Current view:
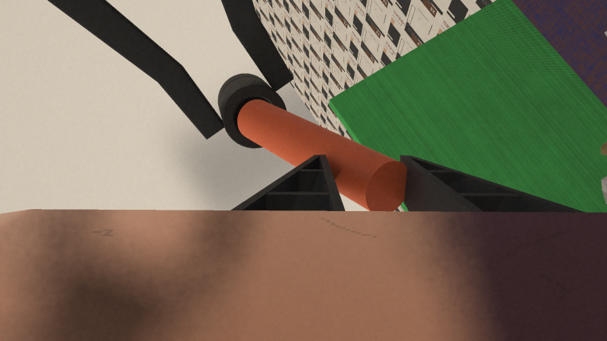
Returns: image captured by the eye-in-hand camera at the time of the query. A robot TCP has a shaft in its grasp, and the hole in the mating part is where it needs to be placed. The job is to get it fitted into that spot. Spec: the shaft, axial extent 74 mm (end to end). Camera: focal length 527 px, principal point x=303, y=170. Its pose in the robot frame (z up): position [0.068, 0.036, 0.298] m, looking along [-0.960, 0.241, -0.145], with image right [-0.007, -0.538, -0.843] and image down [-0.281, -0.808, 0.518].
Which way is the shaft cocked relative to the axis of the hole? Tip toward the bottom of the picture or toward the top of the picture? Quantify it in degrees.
5° up
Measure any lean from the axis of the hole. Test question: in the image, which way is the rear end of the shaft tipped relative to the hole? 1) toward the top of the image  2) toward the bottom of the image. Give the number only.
2
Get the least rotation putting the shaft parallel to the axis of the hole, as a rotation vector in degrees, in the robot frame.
[-11, -13, 14]
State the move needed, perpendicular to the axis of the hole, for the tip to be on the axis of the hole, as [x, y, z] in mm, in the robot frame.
[-1.2, -1.9, -0.4]
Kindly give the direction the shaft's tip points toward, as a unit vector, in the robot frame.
[-0.66, 0.73, 0.17]
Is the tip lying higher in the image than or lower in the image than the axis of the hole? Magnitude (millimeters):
2 mm higher
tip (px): x=255, y=119
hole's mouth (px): x=255, y=117
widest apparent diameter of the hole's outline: 41 px
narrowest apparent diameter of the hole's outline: 40 px
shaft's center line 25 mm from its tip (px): x=290, y=137
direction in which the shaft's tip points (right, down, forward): [-0.53, -0.32, 0.79]
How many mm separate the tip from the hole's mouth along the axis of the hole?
Can't tell exactly when looking along the axis: about 1 to 23 mm. A side view would help.
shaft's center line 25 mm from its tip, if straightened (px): x=264, y=134
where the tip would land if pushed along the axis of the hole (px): x=251, y=112
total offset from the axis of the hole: 2 mm
